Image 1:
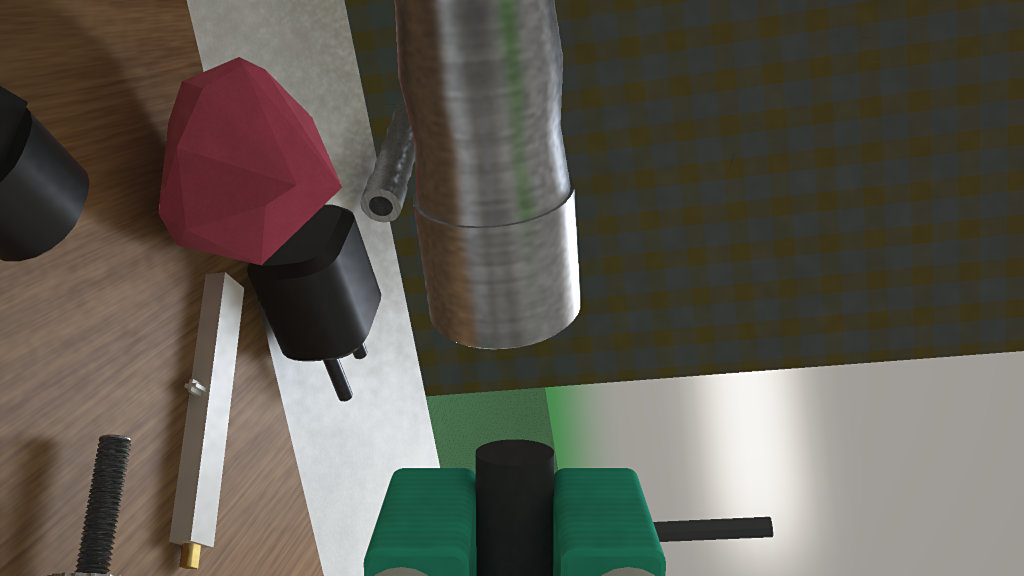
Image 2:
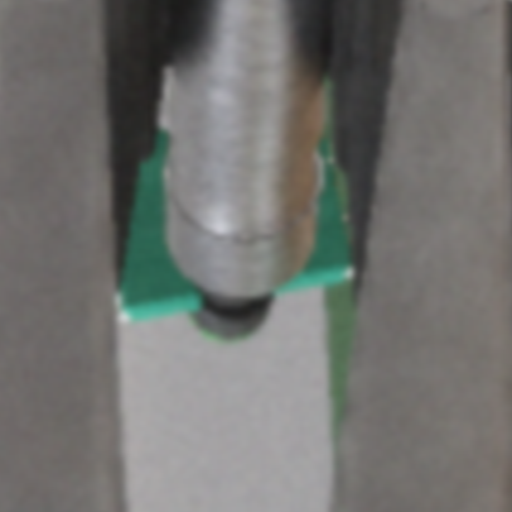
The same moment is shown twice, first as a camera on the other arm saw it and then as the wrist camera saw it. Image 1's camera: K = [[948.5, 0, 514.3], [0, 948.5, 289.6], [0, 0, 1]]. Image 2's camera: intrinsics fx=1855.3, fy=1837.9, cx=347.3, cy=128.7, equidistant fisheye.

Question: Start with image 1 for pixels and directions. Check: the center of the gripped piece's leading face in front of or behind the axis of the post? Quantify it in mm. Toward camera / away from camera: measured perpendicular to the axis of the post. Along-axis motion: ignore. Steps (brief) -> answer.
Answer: Leading end at (505, 308), post at (514, 452)
Gap along the axis ≈ 15.3 mm
Pushed straight on, it lands at (505, 456)
Its miss has a component of 4.1 px toward the viewer
Scale that way ≈ 3.29 px/mm
Offset = 4.1 / 3.29 = 1.2 mm
=> 1.2 mm in front
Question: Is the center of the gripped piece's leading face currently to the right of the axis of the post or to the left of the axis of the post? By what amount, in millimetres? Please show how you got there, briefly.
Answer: Leading end at (505, 308), post at (514, 452)
Gap along the axis ≈ 15.3 mm
Pushed straight on, it lands at (505, 456)
Its miss has a component of 9.3 px to the left
Scale that way ≈ 9.75 px/mm
Offset = 9.3 / 9.75 = 1.0 mm
=> 1.0 mm left
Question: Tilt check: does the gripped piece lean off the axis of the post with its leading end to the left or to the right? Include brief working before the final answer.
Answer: Leading end at (505, 308)
20 mm back along its center line: (485, 116)
If it were straight, that would be at (504, 103)
The difference has a component of 17.9 px to the left
At about 10.85 px/mm, that's 17.9 / 10.85 = 1.6 mm
Its back end leans asin(1.6 / 20) = 5° that way, so its leading end points to the right
=> Right
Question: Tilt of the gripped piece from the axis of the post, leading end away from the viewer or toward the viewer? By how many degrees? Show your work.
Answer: If it were straight, the gripped piece would be seen about 79° from end-on
It's seen about 59° from end-on
Its back end leans 79 - 59 = 20° toward the viewer, so its leading end points away from the viewer
=> 20° away
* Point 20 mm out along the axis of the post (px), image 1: (514, 259)
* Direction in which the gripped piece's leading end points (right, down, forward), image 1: [0.08, 0.86, 0.50]
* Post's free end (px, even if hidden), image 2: (232, 259)
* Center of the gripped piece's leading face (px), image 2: (240, 232)
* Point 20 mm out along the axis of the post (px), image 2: (234, 241)
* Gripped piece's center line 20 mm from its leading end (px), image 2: (245, 133)
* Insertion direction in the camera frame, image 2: [-0.07, 0.16, 0.99]
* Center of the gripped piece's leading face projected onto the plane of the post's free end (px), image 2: (238, 246)
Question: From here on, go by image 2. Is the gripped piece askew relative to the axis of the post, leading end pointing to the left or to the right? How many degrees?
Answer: 0°
